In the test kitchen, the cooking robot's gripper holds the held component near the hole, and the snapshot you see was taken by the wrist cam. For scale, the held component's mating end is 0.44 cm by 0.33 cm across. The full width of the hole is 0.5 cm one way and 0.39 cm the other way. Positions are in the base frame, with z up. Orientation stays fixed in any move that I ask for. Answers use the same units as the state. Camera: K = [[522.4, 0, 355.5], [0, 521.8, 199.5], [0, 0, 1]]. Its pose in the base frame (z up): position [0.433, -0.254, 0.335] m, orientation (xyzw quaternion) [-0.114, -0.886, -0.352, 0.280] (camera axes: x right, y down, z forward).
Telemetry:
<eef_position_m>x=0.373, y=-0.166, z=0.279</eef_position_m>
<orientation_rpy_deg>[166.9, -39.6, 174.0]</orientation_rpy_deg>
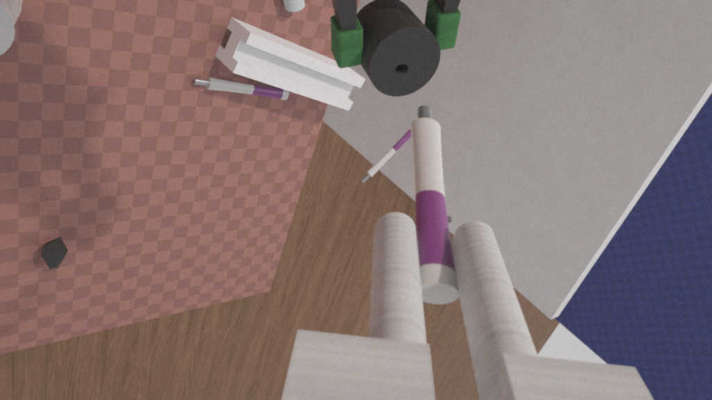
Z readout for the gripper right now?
0.279 m
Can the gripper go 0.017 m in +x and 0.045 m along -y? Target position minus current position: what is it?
x=0.017, y=-0.045, z=0.000
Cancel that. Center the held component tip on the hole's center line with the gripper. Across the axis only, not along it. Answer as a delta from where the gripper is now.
x=-0.001, y=-0.002, z=0.000
